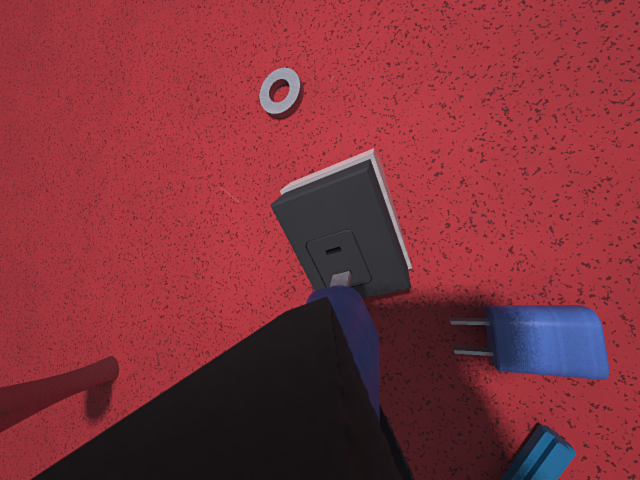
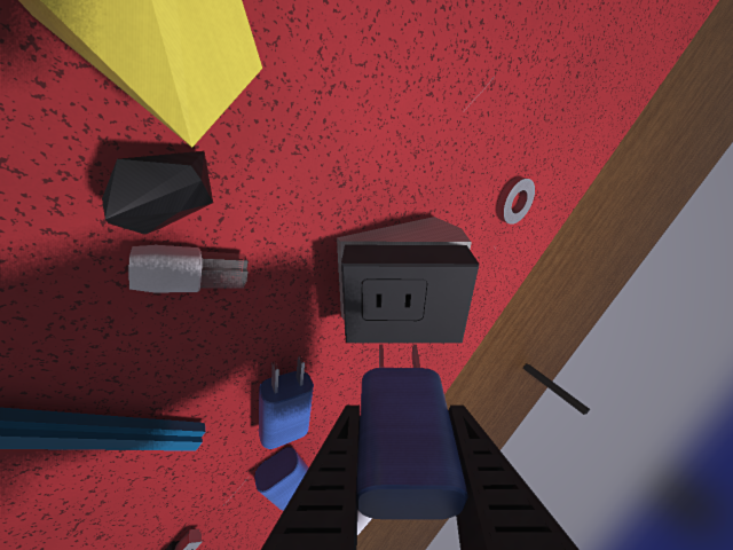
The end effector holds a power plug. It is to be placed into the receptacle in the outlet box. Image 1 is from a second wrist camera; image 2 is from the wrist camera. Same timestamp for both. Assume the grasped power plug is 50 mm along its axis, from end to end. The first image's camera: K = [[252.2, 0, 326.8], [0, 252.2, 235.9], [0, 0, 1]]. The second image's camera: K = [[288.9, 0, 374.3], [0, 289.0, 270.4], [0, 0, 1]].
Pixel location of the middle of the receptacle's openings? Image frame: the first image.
(338, 262)
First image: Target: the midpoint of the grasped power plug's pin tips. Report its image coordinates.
(348, 288)
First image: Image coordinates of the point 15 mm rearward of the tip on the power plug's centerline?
(343, 318)
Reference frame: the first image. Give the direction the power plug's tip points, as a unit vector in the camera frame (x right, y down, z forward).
[0.17, -0.44, 0.88]
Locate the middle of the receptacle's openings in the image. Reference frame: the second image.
(393, 300)
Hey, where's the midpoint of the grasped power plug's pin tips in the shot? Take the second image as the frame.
(397, 349)
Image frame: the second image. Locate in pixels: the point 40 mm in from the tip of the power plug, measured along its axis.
(407, 461)
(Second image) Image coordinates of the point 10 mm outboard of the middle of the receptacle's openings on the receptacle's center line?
(395, 315)
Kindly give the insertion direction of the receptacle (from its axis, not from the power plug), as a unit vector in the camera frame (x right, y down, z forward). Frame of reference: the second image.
[-0.01, -0.50, 0.87]
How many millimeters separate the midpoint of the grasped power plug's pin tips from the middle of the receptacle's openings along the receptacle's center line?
21.6 mm
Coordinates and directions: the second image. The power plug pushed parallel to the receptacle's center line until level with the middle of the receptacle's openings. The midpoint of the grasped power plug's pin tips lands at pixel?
(393, 314)
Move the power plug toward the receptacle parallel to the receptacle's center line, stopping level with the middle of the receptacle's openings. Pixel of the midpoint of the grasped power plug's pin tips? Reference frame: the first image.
(354, 257)
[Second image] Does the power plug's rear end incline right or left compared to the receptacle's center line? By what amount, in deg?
Left, 1 degree
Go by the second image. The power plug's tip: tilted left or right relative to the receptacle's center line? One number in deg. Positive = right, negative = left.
+1
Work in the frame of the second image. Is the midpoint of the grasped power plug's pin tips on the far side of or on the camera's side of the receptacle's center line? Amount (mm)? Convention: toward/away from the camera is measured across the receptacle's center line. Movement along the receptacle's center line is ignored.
Far side, 7.5 mm
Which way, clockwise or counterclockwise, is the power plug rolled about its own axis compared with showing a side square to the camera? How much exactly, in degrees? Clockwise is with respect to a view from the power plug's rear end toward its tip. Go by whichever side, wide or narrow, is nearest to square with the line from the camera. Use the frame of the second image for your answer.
Clockwise, 7 degrees
